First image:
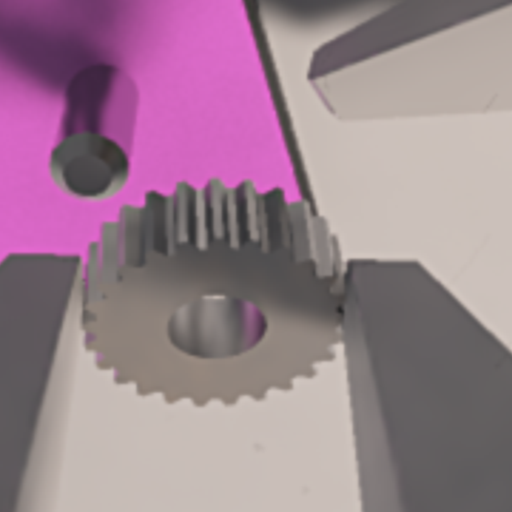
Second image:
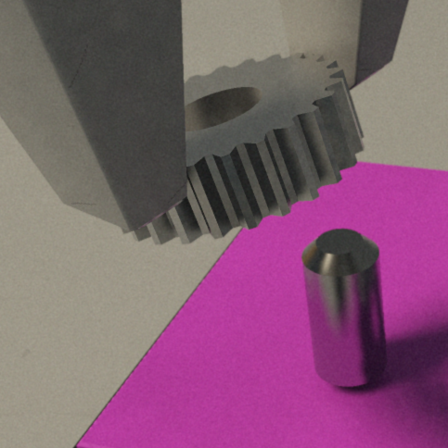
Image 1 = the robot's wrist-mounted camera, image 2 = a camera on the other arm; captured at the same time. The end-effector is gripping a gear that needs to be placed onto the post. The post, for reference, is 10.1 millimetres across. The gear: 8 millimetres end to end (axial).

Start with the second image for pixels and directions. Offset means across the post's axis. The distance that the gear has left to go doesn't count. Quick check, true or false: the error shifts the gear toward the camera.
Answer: True
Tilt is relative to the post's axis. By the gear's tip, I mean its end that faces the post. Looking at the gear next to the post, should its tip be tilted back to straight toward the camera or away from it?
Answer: Its tip should be tilted back away from the camera.
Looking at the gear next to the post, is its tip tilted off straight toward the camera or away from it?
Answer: Its tip is tilted off toward the camera.
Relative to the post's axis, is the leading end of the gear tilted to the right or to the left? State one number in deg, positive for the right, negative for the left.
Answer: 12
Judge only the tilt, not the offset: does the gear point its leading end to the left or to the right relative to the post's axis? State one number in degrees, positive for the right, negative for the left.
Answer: 12
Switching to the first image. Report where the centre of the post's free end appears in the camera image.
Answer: [87, 176]
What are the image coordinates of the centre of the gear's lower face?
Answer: [213, 267]
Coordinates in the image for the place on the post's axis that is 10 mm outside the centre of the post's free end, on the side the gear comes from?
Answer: [78, 223]
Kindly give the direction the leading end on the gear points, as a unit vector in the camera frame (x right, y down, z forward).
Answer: [-0.05, -0.62, 0.78]
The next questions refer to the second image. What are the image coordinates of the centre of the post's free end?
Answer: [339, 241]
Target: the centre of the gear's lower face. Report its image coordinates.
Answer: [240, 175]
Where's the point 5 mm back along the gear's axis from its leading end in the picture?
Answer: [225, 135]
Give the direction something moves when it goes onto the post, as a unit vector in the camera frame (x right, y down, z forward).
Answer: [0.06, 0.83, 0.55]
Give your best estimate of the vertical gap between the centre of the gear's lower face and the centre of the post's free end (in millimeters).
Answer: 17.7 mm
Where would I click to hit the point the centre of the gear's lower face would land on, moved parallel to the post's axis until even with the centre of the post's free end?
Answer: [259, 304]
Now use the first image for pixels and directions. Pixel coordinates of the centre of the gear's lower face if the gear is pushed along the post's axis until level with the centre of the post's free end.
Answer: [215, 179]
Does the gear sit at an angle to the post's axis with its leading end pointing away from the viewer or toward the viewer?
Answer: toward
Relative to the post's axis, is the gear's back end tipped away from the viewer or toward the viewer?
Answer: away
